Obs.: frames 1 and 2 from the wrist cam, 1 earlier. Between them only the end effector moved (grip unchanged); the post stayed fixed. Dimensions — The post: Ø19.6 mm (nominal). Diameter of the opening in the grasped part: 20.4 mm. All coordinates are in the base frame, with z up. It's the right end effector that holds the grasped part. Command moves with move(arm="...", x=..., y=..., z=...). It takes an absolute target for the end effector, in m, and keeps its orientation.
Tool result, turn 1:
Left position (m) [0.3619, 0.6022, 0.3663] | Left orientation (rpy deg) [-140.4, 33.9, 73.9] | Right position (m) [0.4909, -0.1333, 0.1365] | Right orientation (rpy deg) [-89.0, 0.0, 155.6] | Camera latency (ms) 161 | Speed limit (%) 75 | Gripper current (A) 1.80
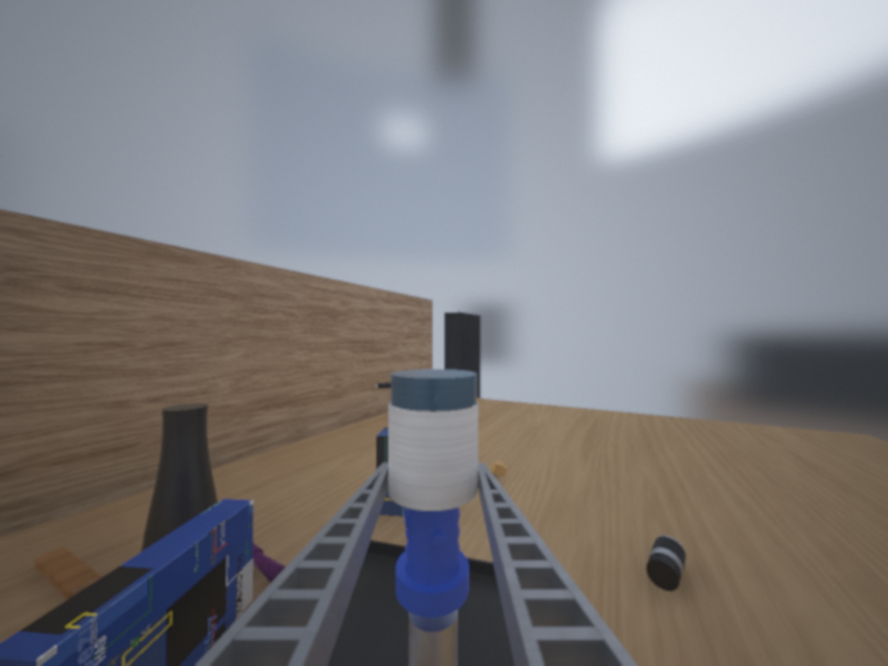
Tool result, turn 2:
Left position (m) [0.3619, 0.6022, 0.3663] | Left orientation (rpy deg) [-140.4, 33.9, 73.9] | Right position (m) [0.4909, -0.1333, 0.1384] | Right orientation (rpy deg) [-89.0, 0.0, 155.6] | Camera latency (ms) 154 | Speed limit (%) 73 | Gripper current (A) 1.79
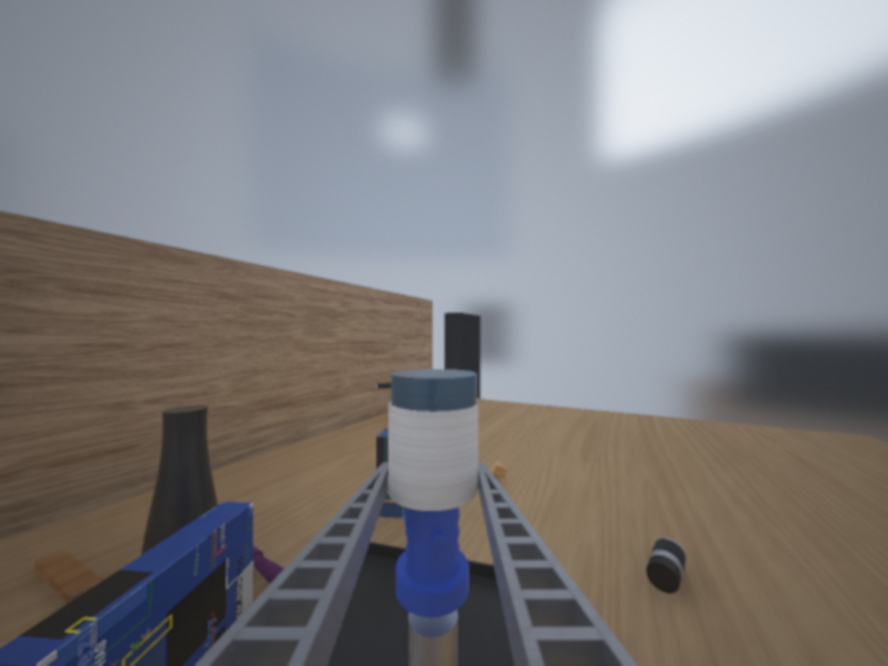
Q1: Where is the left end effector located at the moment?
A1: [0.3619, 0.6022, 0.3663]

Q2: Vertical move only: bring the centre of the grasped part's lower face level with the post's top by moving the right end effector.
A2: move(arm="right", x=0.4909, y=-0.1333, z=0.1276)

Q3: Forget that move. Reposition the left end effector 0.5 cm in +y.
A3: move(arm="left", x=0.3619, y=0.6072, z=0.3663)
